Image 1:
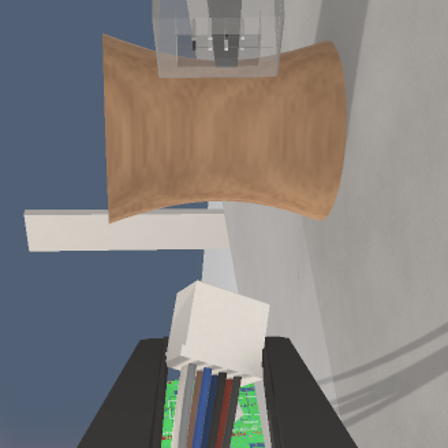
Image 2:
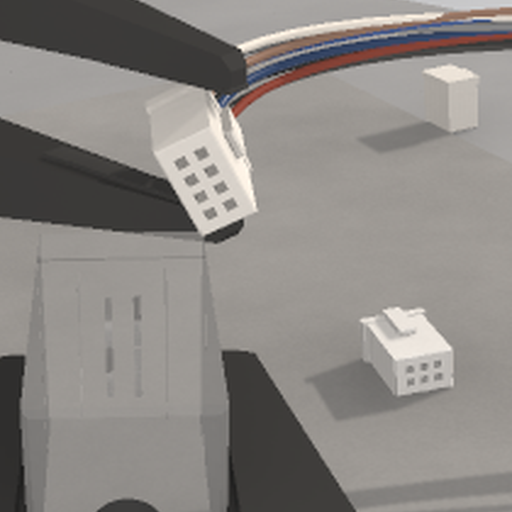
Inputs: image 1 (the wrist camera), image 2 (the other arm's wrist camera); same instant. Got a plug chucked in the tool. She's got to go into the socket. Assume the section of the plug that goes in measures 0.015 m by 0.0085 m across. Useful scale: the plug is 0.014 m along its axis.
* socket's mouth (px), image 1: (218, 50)
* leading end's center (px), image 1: (223, 297)
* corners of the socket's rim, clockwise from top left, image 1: (175, 34), (261, 34), (259, 65), (177, 66)
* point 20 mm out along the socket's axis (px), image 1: (220, 146)
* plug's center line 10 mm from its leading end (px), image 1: (215, 349)
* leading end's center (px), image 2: (206, 184)
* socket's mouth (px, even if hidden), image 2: (123, 331)
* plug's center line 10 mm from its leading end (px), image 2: (200, 148)
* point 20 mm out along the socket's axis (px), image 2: (121, 256)
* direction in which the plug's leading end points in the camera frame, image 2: [0.03, 0.62, -0.79]
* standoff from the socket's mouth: 44.2 mm
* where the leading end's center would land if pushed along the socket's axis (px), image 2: (232, 330)
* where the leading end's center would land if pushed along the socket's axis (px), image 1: (219, 89)
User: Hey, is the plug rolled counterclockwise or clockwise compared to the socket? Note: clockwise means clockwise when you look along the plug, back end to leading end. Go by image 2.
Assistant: clockwise
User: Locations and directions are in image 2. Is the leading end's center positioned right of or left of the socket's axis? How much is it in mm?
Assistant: right, 11.7 mm
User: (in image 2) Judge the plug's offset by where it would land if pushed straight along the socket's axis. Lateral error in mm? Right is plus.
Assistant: 11.7 mm
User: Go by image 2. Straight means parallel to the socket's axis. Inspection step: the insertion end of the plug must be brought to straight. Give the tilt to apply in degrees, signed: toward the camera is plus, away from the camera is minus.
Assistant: 9°
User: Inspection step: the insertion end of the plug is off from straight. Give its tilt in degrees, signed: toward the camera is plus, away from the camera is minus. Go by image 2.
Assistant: -9°
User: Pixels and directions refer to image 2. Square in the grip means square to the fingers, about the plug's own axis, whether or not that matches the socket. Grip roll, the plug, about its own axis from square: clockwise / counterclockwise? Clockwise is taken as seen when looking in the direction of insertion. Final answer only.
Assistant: clockwise
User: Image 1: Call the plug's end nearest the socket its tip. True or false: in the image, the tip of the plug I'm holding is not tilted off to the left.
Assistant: True
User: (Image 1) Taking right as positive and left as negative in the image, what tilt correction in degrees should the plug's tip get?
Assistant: -9°
